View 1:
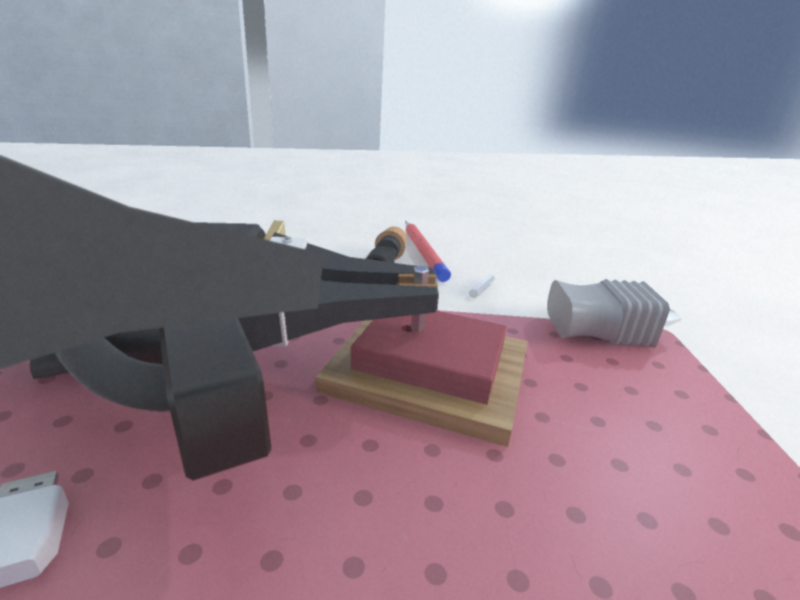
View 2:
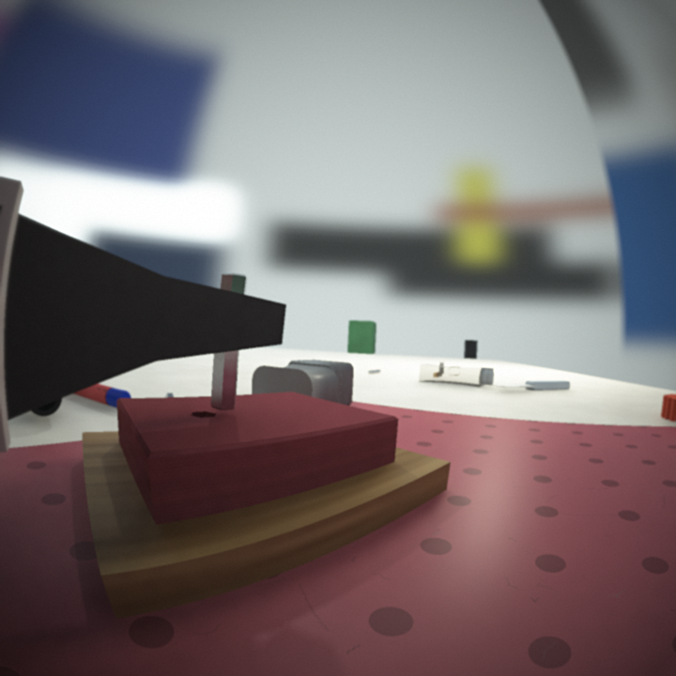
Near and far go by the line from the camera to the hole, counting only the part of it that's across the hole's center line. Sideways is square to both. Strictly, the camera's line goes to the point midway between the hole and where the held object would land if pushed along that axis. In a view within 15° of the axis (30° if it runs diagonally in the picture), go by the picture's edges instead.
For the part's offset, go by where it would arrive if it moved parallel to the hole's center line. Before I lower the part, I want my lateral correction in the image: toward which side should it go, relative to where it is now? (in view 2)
The left.
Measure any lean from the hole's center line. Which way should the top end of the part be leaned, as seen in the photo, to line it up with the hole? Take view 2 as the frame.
Left
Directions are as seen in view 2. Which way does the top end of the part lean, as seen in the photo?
Right
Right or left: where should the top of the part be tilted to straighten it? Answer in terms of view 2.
left
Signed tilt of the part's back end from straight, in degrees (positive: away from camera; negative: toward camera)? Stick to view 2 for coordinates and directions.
-5°
